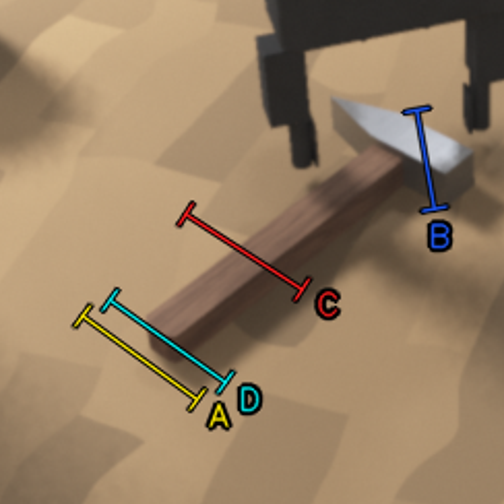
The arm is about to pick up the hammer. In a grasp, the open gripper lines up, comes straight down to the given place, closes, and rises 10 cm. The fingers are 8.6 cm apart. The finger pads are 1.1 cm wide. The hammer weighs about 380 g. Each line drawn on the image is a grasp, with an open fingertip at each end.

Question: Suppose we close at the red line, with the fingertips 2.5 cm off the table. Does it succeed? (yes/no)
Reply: no
